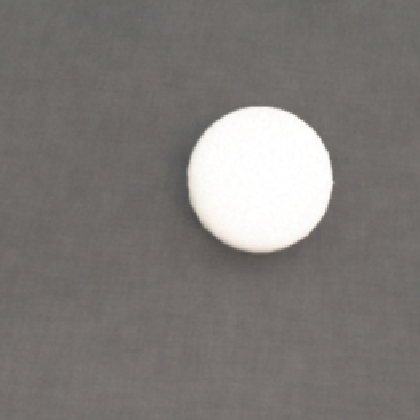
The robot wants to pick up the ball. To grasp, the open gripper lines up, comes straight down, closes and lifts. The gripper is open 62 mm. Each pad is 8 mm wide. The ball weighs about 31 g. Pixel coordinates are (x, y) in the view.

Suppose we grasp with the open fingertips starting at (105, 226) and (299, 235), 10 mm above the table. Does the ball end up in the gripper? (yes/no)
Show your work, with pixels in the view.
Way in: a finger hits the ball at (308, 156).
Answer: no
